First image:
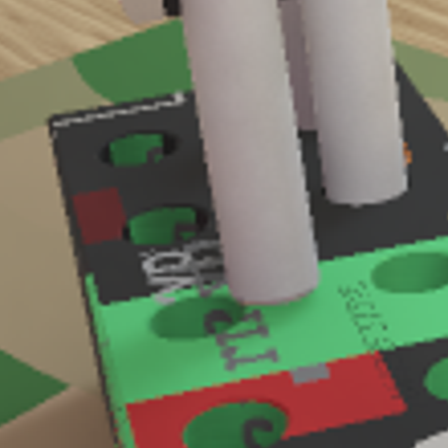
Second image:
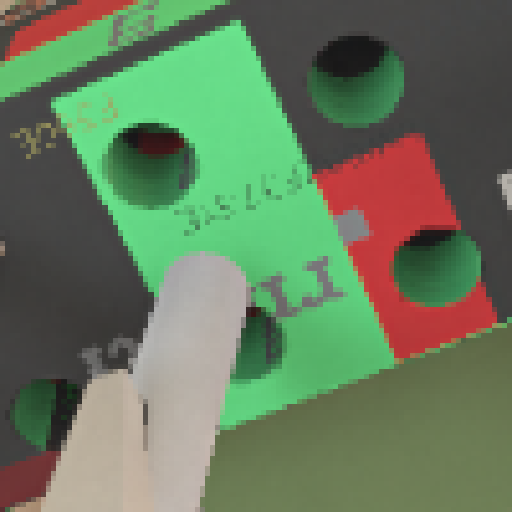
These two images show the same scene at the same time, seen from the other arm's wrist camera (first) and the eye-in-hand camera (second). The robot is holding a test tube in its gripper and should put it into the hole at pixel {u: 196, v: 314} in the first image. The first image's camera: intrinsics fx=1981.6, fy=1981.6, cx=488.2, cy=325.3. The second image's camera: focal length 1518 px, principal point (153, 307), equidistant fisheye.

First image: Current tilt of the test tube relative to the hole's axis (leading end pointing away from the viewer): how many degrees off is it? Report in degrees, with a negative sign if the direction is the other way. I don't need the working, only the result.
-8

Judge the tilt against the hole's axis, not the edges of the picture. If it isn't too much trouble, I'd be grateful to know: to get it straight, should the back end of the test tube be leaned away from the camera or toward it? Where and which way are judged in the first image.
Toward

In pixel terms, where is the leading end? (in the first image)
(275, 291)

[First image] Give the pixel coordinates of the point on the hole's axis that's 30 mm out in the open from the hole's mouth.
(161, 117)

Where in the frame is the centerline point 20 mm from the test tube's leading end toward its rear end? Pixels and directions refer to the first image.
(253, 155)

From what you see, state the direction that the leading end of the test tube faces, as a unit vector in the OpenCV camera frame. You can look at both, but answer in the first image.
[0.12, 0.93, 0.36]

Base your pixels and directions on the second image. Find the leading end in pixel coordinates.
(206, 286)

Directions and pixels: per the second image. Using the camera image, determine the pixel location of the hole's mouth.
(240, 345)

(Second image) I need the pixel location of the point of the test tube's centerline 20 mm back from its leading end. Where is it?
(185, 360)

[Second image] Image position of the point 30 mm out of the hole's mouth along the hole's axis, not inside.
(241, 455)

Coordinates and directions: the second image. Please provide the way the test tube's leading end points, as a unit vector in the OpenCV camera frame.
[0.17, -0.52, 0.84]

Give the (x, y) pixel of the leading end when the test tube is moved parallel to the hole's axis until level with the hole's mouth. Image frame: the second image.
(207, 283)

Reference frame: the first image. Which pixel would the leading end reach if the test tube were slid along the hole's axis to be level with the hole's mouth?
(276, 297)
